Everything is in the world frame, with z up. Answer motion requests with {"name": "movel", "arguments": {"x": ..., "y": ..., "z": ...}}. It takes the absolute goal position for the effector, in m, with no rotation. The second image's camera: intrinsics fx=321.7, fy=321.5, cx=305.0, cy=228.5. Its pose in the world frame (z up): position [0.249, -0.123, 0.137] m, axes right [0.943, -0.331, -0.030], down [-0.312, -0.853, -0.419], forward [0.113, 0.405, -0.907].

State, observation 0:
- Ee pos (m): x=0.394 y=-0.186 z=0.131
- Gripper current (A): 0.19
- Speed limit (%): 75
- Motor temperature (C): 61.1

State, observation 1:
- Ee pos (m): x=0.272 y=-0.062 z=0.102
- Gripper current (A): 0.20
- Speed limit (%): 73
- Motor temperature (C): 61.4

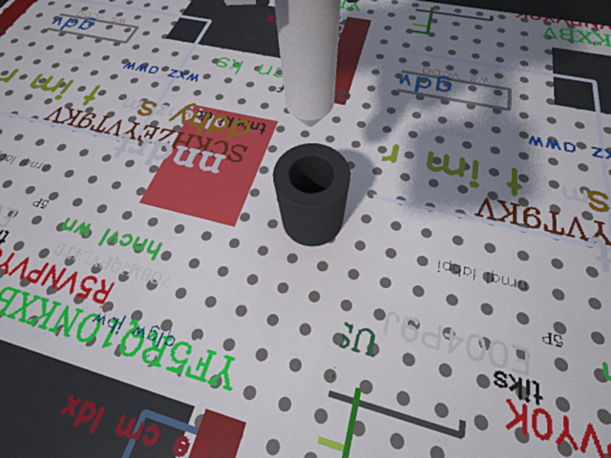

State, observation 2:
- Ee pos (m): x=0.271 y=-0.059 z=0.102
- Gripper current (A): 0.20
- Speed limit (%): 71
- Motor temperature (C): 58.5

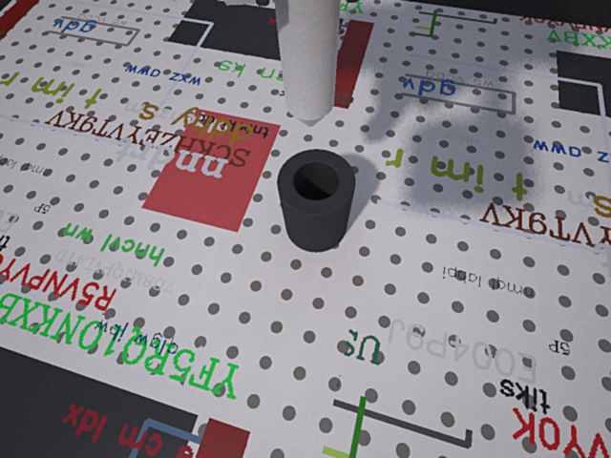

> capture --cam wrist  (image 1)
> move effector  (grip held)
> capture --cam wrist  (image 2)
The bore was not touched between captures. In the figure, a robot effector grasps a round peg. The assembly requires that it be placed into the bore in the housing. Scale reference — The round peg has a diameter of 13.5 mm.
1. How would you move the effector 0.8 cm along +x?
{"name": "movel", "arguments": {"x": 0.279, "y": -0.059, "z": 0.102}}
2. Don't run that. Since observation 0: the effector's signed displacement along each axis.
x=-0.123 y=0.127 z=-0.029
